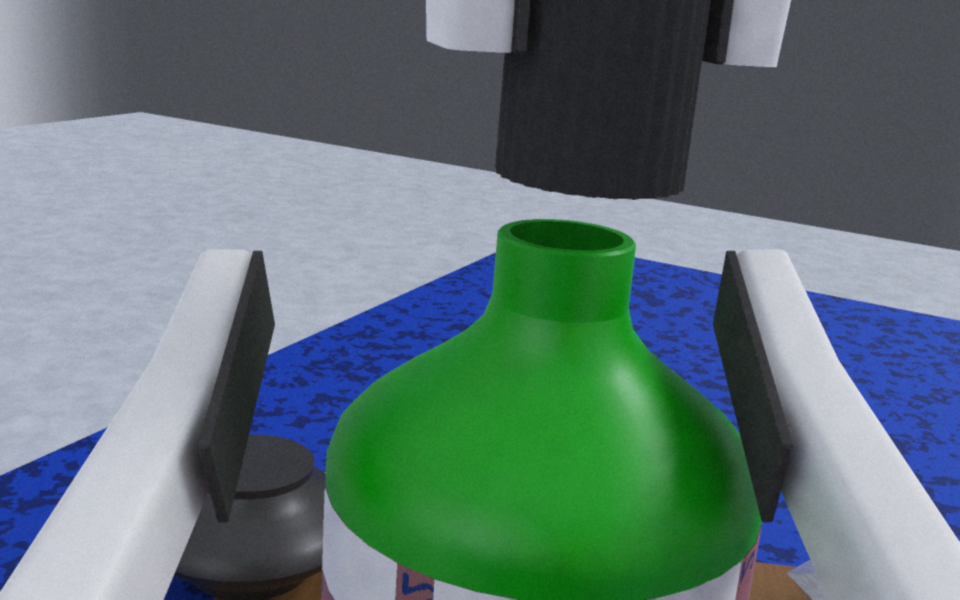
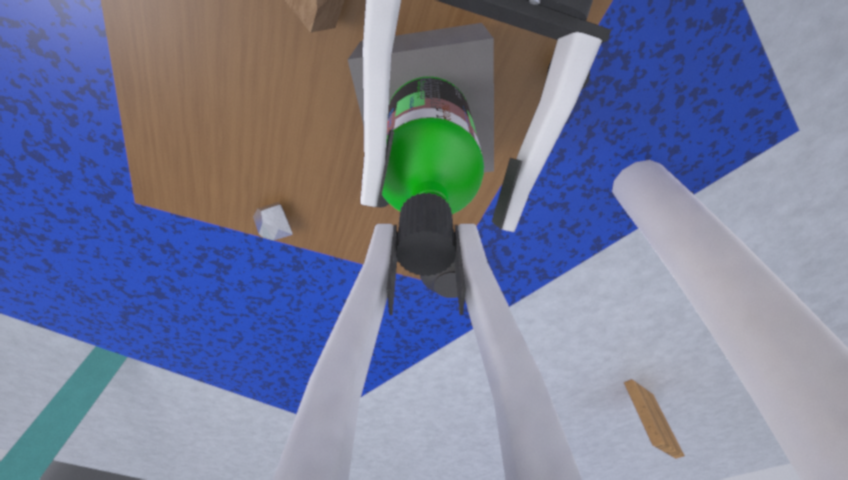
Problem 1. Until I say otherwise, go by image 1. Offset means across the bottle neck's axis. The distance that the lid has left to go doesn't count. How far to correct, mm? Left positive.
2.4 mm
